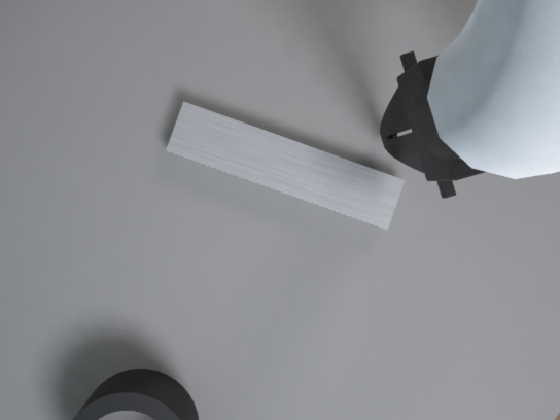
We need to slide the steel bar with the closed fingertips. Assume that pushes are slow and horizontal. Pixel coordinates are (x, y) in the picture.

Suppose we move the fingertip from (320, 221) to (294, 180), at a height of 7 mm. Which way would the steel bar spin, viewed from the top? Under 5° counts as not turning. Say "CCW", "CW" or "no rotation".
CCW
